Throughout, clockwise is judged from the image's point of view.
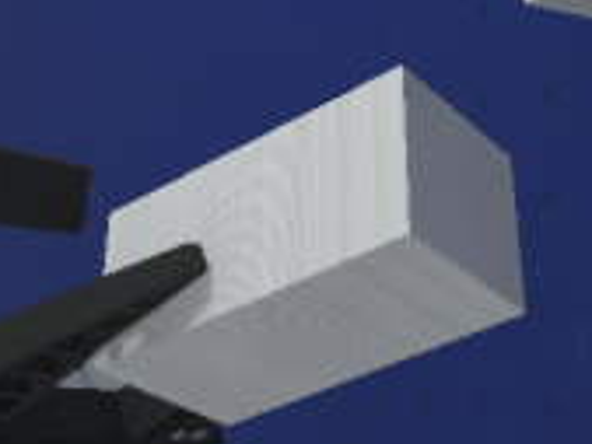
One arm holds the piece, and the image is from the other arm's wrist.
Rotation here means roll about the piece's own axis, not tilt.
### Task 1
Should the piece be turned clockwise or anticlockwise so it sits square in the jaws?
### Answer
anticlockwise
